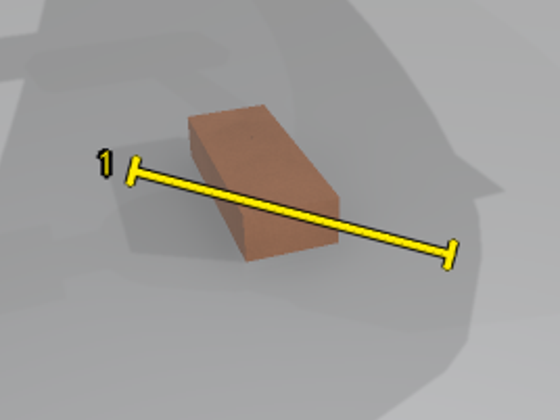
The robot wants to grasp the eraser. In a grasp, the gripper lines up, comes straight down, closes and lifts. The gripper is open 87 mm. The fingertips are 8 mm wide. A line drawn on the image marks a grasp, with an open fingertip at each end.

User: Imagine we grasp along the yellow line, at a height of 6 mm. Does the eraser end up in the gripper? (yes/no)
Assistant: yes
